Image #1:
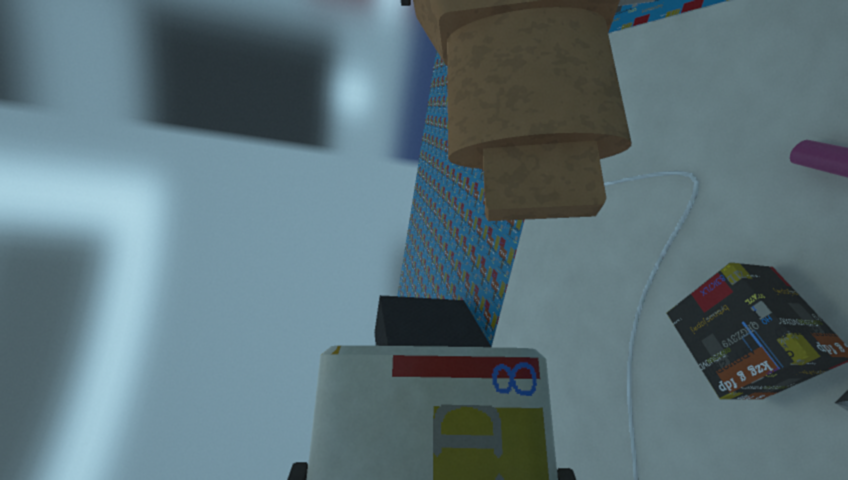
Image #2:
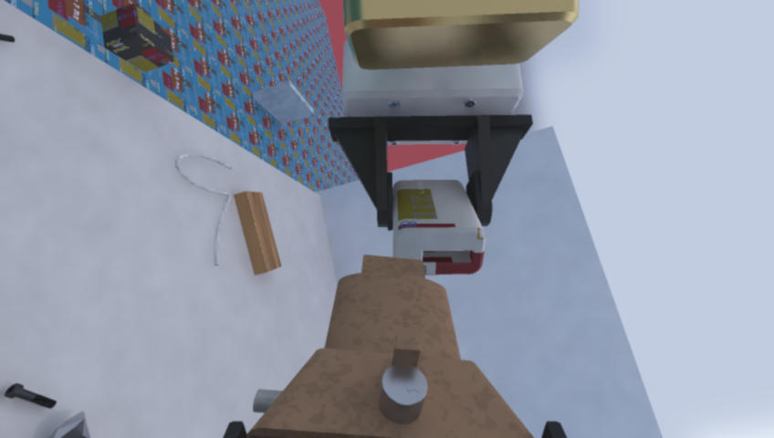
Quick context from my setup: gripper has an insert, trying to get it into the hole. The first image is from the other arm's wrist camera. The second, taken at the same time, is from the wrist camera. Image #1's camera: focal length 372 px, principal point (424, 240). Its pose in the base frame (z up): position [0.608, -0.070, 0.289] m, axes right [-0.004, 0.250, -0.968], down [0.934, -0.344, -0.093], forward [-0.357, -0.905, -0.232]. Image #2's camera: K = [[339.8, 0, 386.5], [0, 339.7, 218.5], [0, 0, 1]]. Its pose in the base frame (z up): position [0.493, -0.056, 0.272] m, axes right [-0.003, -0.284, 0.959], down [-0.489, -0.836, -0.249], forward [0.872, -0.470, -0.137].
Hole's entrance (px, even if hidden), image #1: (413, 351)
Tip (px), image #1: (543, 213)
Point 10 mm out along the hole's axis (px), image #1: (414, 297)
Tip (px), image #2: (392, 263)
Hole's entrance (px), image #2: (447, 257)
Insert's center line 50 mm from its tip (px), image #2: (393, 417)
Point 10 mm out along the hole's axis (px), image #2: (451, 273)
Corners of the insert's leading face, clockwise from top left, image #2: (364, 254), (421, 259), (418, 271), (363, 266)
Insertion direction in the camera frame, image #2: [0.01, -0.49, 0.87]
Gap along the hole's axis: 21.8 mm
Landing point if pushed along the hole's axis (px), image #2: (392, 228)
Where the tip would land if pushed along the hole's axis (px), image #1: (557, 347)
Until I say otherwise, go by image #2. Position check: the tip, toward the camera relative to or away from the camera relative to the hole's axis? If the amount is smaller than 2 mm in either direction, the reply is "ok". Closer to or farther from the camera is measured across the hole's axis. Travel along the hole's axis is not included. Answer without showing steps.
Toward
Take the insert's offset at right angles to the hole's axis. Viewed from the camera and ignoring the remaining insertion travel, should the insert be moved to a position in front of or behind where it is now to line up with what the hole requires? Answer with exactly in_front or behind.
behind
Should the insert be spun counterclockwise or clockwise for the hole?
Counterclockwise
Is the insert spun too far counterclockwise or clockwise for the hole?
Clockwise
